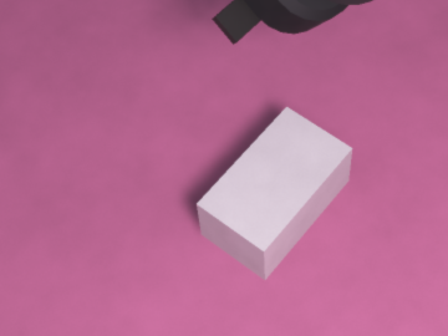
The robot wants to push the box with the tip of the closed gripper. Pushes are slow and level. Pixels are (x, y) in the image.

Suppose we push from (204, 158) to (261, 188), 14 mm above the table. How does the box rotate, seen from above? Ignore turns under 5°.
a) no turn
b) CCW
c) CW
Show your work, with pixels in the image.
In the image, it goes mostly right.
The center of mass is at (276, 191).
The push's line passes through the center of mass.
Pushing right, through the center of mass, slides it with almost no turn.
Answer: a
